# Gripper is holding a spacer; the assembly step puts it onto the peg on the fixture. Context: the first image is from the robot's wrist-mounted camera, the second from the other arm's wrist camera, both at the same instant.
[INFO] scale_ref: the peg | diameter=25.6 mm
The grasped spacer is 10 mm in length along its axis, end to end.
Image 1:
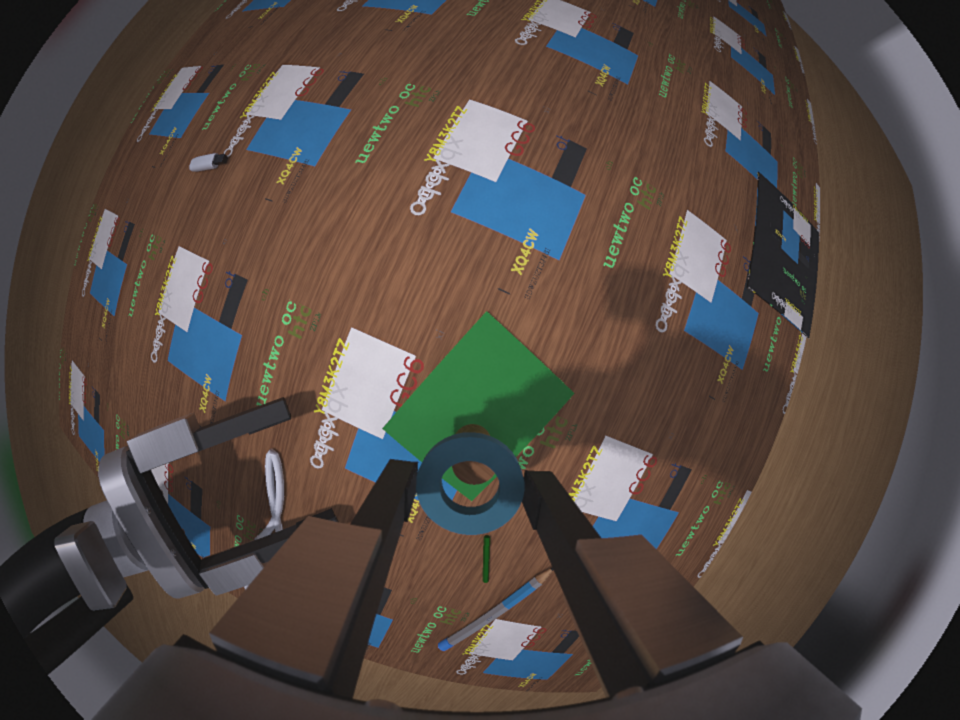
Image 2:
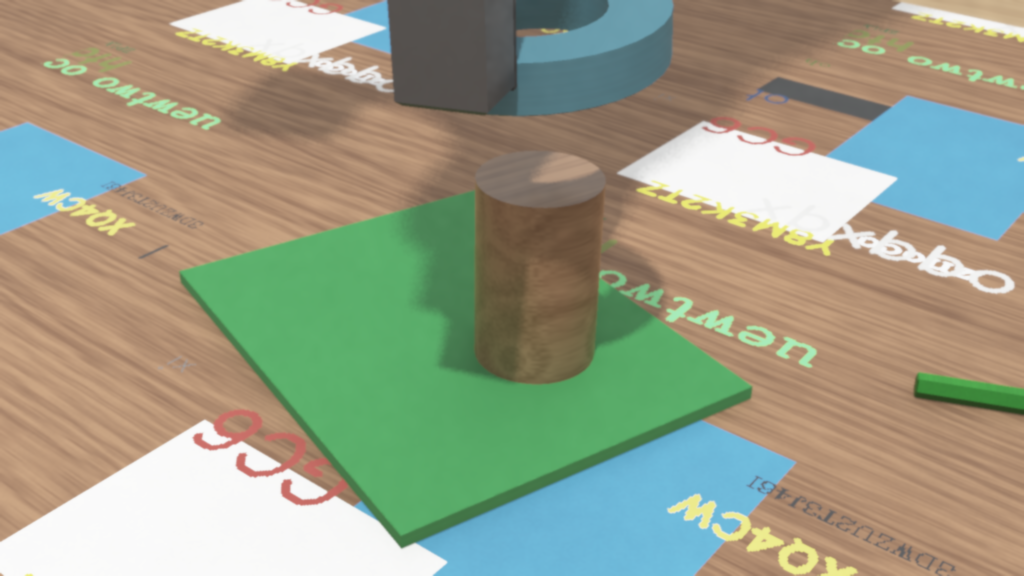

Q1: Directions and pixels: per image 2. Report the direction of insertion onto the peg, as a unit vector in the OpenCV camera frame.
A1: [-0.02, 0.86, 0.51]
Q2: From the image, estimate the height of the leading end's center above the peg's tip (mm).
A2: 25.6
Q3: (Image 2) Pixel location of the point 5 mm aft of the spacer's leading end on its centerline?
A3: (531, 31)
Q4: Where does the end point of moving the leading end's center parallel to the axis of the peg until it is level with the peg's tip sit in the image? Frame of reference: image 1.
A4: (469, 462)
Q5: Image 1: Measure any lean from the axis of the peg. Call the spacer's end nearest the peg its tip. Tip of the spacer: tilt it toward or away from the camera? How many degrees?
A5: Toward, 3.7°
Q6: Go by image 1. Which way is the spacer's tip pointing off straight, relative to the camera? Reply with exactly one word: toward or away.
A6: away
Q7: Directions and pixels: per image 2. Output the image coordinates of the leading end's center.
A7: (532, 57)
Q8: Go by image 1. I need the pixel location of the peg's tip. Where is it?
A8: (474, 464)
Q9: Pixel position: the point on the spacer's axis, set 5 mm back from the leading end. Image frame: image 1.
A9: (470, 485)
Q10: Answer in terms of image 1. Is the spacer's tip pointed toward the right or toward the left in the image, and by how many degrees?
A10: Toward the right, 3.1°
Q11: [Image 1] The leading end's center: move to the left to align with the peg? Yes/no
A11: No
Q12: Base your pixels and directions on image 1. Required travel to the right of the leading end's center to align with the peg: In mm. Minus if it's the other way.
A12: +2.9
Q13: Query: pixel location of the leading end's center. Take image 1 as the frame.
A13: (470, 481)
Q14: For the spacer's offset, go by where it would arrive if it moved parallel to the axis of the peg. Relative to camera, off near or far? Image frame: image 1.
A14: Near
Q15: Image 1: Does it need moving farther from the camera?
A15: Yes.
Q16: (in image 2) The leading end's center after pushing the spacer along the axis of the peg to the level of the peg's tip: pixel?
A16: (529, 183)
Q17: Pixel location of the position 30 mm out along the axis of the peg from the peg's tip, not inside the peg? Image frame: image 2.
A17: (545, 29)
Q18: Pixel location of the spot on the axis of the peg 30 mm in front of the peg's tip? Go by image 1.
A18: (477, 488)
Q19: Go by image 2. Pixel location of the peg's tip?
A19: (540, 177)
